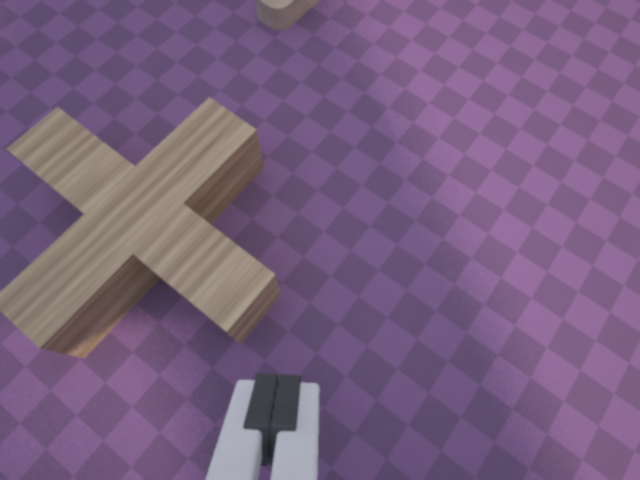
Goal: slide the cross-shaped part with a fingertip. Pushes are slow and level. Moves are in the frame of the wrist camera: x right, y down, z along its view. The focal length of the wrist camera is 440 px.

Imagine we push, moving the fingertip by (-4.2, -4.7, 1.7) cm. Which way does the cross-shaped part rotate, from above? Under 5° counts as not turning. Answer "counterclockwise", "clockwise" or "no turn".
no turn

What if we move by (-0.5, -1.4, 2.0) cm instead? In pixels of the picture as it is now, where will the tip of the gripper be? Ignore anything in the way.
(270, 329)
